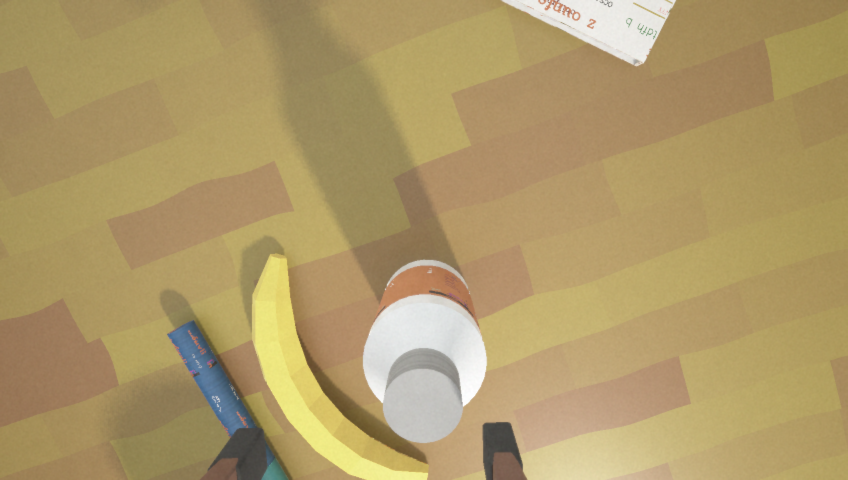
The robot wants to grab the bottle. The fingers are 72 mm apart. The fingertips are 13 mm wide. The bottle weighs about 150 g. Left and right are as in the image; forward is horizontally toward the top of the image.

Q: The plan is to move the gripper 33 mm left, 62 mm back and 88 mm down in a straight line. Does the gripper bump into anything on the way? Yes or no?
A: No
